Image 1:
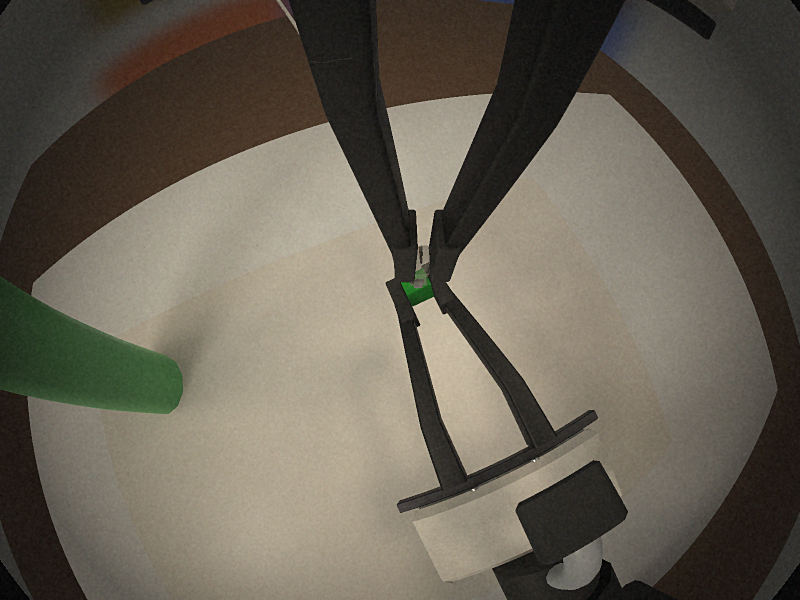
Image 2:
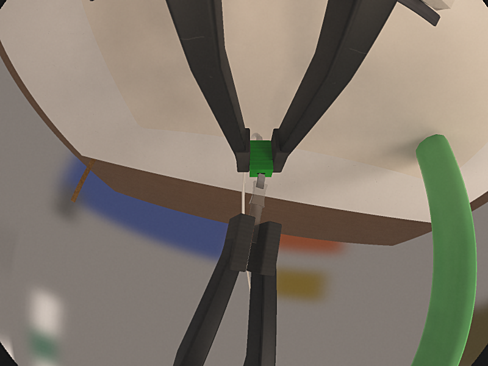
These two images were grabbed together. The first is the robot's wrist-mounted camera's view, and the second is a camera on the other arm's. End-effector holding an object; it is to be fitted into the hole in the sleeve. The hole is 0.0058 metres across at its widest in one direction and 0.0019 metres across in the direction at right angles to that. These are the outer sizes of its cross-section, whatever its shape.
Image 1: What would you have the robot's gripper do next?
Tilt the object's back end 11 deg to the left, pivoting on its tip. Turn it 19 deg anticlockwise, as seen from its back end. Shift the object 0.6 mm to the left and 5.3 mm away from the viewer. Then guide it straight in.
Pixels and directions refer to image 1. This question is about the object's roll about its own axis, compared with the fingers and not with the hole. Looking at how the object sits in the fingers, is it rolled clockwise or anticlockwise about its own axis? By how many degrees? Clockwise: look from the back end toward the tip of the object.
Unclear from this view: probably between 16 deg clockwise and 13 deg anticlockwise. A closer look or another angle would help.
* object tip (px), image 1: [418, 287]
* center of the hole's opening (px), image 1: [414, 281]
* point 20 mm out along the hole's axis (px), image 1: [409, 267]
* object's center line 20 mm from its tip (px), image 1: [420, 271]
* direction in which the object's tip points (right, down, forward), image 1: [0.00, 0.39, 0.92]
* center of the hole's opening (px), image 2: [261, 173]
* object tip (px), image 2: [261, 174]
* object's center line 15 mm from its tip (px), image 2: [258, 196]
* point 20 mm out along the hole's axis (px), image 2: [262, 202]
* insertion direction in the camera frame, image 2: [0.00, -0.89, 0.45]
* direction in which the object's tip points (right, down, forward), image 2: [0.18, -0.87, 0.45]
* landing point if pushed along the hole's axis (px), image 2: [261, 169]
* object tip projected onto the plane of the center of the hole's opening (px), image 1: [418, 289]
